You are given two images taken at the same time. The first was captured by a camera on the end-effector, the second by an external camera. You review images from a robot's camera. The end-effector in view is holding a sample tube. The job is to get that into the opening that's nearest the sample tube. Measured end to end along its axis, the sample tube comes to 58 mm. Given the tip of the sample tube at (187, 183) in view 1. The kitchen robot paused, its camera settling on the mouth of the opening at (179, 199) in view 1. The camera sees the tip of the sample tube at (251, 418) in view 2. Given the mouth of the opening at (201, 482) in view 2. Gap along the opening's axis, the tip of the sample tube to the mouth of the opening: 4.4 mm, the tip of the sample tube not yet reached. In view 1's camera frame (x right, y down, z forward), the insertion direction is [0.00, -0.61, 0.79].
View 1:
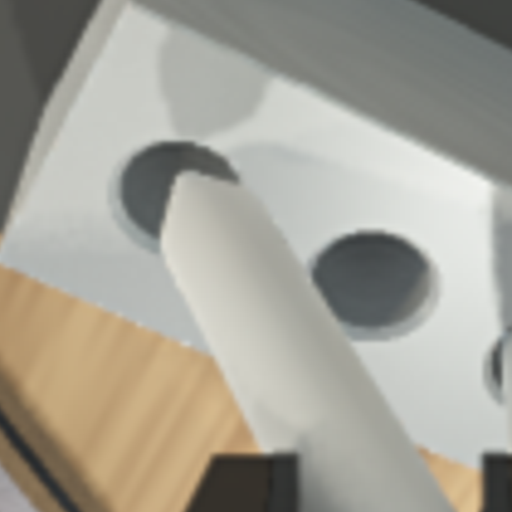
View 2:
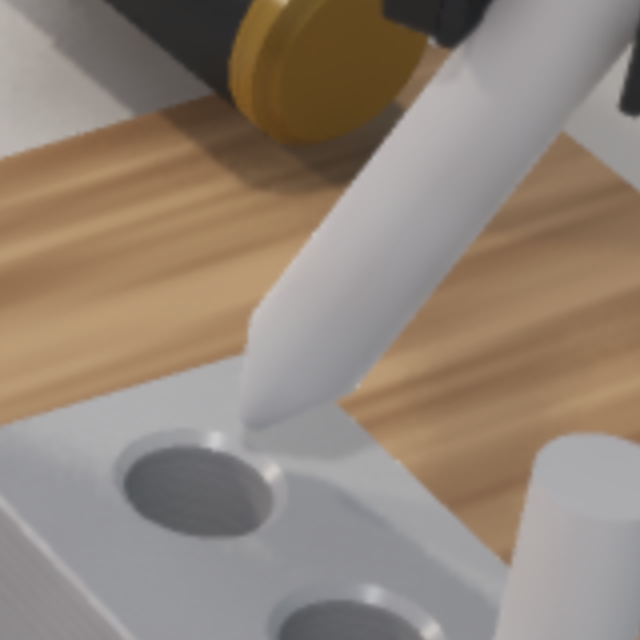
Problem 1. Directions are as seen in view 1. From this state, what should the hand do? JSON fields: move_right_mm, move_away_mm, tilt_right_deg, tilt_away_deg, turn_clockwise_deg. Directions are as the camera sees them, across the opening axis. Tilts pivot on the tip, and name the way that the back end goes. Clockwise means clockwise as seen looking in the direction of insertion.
{"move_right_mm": -0.5, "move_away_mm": 4.9, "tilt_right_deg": -21, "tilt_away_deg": 6, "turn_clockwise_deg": 0}
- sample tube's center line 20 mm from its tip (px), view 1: (252, 298)
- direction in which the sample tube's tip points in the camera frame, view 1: [-0.37, -0.55, 0.75]
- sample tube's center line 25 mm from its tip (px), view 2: (404, 222)
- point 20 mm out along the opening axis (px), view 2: (236, 283)
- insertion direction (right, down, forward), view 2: [-0.08, 0.81, 0.57]
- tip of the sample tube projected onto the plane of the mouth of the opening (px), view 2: (243, 461)
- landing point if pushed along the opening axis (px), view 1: (192, 158)

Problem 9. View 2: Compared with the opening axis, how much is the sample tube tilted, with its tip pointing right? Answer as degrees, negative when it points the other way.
-20.8

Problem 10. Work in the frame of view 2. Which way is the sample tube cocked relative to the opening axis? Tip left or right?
left
